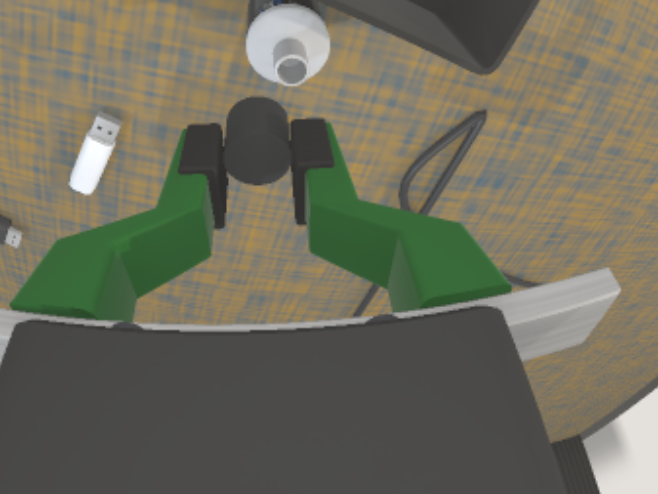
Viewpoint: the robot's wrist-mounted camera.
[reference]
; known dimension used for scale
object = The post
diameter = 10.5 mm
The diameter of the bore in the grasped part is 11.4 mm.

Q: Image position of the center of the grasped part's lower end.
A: x=257, y=122
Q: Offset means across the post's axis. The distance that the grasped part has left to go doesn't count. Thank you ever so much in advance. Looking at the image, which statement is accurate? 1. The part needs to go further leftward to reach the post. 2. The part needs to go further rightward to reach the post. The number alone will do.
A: 2
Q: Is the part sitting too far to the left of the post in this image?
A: Yes
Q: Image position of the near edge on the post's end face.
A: x=291, y=55
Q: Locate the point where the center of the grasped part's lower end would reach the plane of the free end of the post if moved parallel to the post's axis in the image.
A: x=257, y=81
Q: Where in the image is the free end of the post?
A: x=291, y=71
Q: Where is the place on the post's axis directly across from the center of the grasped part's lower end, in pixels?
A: x=297, y=111
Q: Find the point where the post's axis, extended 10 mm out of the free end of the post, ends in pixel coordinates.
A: x=294, y=88
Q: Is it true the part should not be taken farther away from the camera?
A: Yes
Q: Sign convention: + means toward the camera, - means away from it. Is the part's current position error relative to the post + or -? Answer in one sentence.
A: The error is -.
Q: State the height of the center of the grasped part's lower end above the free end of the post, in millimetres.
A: 21.7
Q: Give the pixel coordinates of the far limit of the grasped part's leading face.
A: x=259, y=146
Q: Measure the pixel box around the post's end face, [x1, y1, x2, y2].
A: [274, 55, 309, 86]
